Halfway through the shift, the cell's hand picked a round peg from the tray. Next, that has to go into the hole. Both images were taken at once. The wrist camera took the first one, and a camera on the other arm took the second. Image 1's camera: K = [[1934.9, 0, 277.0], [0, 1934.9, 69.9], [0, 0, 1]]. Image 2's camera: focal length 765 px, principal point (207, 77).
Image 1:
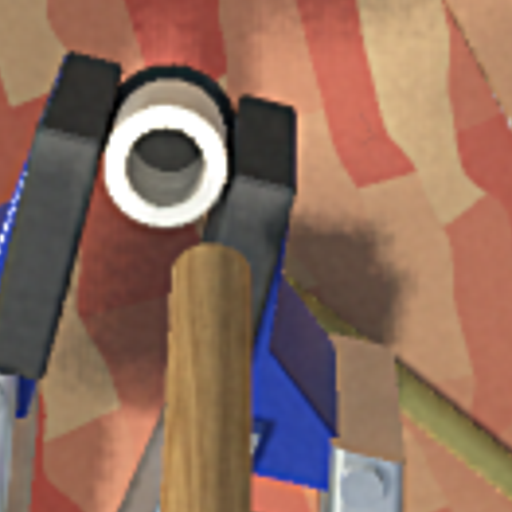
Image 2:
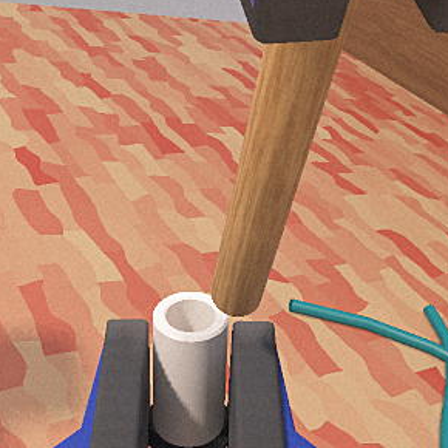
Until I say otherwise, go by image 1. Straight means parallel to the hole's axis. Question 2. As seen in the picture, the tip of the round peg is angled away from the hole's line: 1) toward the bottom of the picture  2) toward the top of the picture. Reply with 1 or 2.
2

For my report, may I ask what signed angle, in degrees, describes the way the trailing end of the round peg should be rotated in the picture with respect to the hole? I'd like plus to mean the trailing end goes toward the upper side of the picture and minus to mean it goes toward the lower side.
+24°

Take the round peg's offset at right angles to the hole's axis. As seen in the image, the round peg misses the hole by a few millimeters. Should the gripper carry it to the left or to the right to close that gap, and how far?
To the left, 4 mm

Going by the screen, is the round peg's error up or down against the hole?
The error is down on the screen.

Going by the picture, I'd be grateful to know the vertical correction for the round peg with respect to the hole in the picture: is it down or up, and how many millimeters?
Up, 9 mm

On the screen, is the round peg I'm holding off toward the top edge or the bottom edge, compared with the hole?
bottom
